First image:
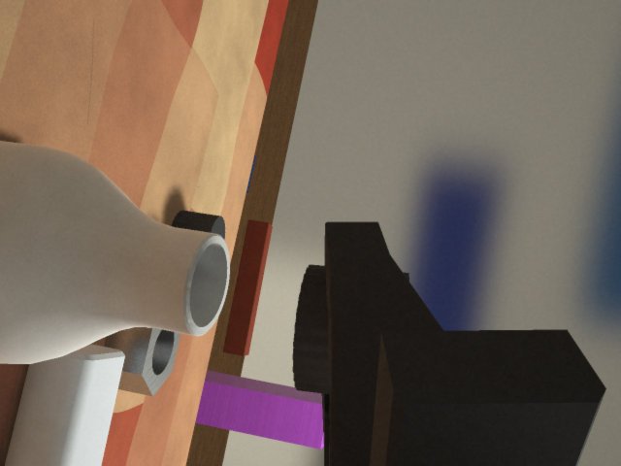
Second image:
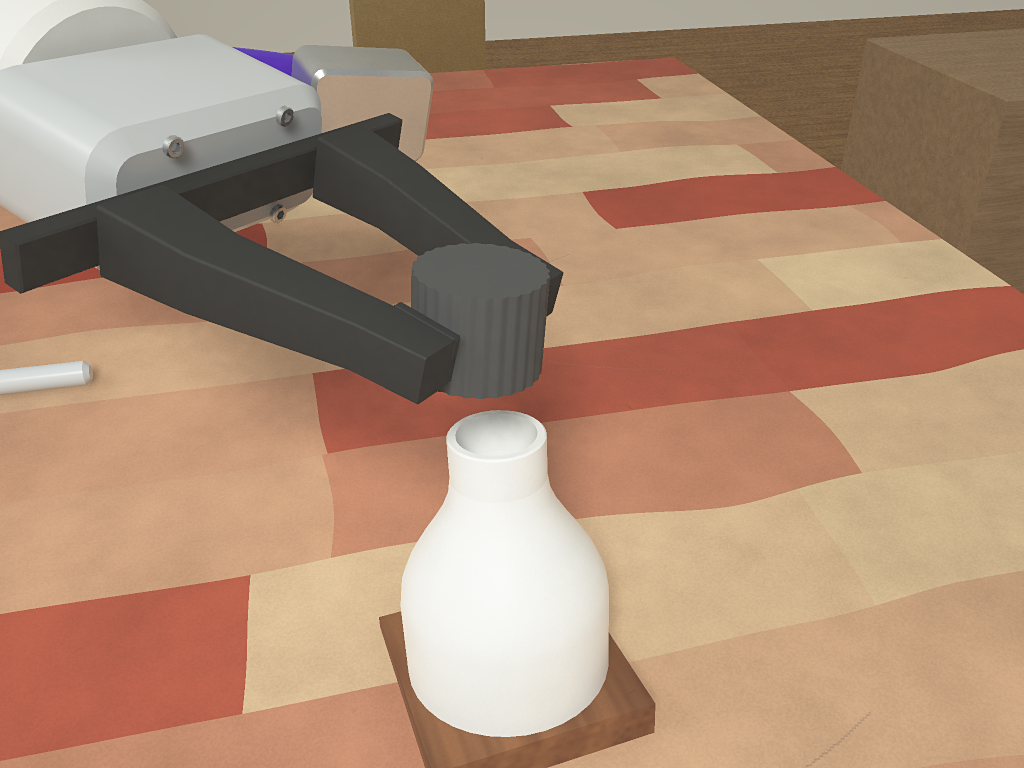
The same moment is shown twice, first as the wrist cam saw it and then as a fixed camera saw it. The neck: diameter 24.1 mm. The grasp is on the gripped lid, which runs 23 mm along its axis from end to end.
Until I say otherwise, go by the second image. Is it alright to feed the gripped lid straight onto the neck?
Not yet. Tilt the gripped lid's back end 5.5° to the left and 3.0° away from the viewer, pivoting on its leading end. Move the gripped lid 0.4 cm to the right and 0.8 cm away from the viewer. Then push it straight on.
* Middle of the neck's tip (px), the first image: [209, 284]
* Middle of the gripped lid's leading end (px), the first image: [304, 326]
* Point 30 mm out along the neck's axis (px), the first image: [335, 306]
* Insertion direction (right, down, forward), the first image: [-0.96, -0.14, 0.24]
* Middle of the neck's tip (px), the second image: [496, 433]
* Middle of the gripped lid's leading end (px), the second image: [476, 365]
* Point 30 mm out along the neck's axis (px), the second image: [490, 318]
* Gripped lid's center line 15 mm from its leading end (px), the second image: [479, 303]
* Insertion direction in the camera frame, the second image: [0.04, 0.89, 0.46]
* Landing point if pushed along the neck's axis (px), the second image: [481, 451]
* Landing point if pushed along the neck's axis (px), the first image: [215, 309]
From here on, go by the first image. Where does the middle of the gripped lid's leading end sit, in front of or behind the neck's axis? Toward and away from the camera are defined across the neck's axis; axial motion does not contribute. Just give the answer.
Behind
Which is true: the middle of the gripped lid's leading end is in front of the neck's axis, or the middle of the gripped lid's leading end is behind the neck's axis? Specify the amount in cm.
Behind, 0.7 cm
